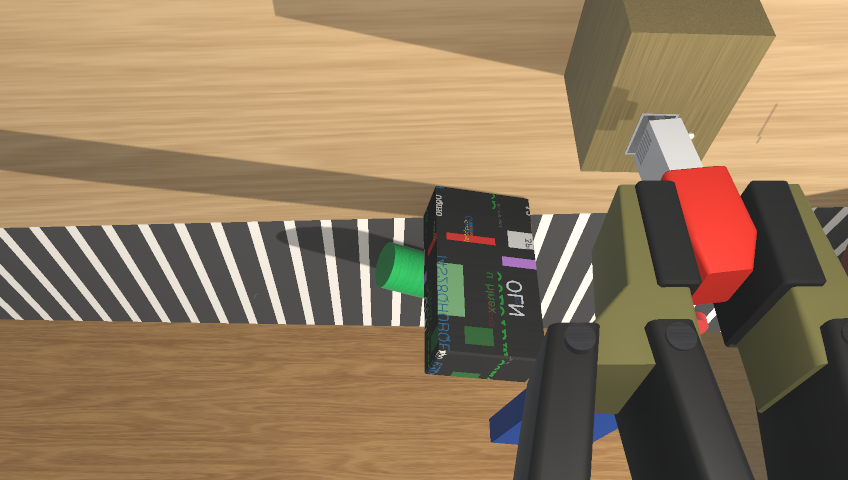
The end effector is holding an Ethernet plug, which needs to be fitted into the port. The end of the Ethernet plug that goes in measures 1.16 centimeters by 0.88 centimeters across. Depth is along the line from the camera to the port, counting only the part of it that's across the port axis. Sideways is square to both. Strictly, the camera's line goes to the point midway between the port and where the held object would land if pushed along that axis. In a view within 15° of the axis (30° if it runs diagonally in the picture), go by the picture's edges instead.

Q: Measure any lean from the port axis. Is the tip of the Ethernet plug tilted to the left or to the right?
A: The tip is tilted to the left.

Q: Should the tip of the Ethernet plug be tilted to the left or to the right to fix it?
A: The tip should be tilted to the right.

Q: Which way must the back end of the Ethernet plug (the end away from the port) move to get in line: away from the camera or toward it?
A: Toward it

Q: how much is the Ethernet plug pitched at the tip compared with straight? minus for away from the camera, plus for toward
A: +3.0°

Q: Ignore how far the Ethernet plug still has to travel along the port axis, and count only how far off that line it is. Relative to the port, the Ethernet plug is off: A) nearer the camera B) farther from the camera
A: A

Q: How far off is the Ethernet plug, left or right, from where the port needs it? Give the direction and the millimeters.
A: 0.8 mm right

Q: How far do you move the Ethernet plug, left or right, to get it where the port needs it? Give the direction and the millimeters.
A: 0.8 mm left
